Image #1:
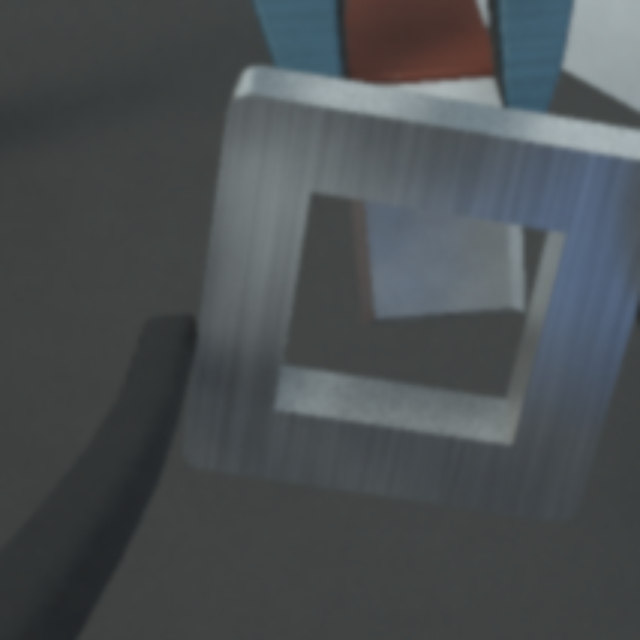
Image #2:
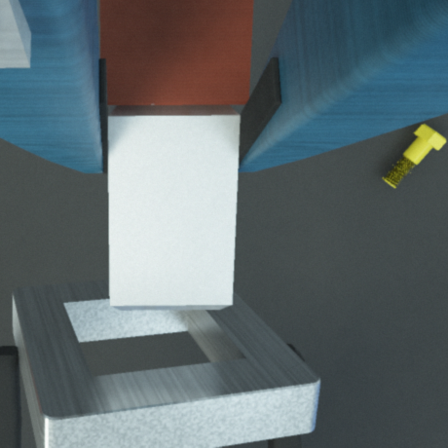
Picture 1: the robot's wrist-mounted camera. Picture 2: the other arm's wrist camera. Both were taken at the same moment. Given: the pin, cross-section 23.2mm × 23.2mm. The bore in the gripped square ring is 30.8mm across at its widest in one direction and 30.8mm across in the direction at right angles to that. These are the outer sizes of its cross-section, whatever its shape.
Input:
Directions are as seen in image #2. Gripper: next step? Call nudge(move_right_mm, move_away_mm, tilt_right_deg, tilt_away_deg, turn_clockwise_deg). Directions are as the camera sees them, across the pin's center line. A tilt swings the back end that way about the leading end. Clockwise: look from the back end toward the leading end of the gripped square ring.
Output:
nudge(3.7, 0.3, 2, 0, -14)
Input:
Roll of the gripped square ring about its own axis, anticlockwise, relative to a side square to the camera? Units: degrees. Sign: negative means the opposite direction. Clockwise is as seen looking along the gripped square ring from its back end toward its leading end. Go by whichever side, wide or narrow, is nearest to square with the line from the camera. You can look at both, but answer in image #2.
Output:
-18.5
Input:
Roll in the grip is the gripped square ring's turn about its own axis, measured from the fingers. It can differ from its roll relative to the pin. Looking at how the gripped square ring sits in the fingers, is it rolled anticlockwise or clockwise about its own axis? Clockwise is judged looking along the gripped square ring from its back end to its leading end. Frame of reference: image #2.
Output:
Clockwise
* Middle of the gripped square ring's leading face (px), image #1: [415, 283]
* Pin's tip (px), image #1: [439, 251]
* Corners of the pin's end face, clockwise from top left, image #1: [364, 193], [506, 182], [512, 307], [375, 318]
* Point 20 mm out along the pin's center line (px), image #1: [449, 324]
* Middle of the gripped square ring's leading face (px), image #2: [148, 328]
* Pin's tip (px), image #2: [165, 289]
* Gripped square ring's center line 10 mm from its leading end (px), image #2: [146, 370]
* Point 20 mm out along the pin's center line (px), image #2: [164, 375]
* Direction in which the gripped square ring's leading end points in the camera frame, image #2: [0.03, -0.97, -0.26]
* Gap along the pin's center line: 8.9 mm
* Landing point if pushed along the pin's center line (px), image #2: [148, 289]
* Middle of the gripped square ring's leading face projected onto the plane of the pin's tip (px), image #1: [413, 253]
